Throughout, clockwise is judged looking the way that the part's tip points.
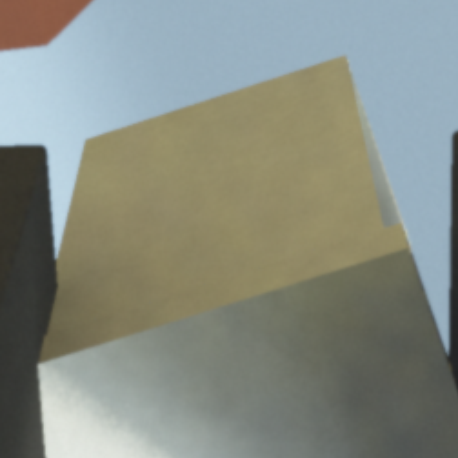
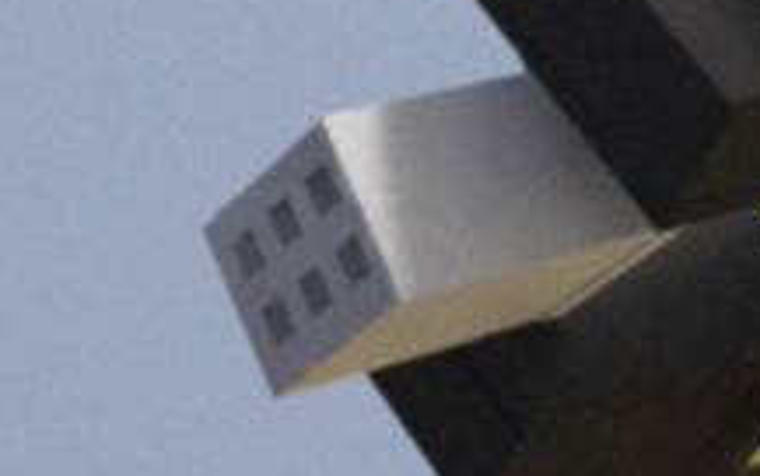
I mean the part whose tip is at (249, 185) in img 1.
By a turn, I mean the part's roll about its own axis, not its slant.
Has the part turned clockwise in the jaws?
No

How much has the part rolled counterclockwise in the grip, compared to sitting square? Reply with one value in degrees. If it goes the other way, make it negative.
17
